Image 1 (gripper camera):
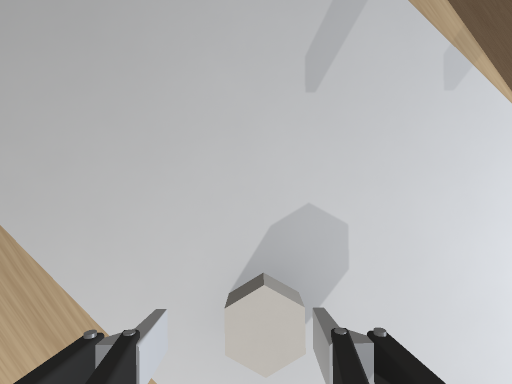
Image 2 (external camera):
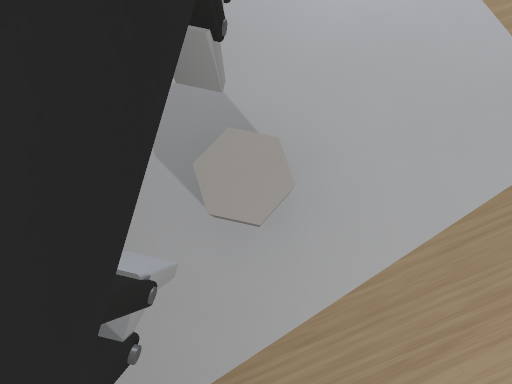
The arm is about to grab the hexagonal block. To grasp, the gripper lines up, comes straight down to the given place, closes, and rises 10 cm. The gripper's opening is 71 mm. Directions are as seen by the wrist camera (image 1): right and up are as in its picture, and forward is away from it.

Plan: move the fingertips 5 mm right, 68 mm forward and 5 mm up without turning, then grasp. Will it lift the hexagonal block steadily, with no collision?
No.
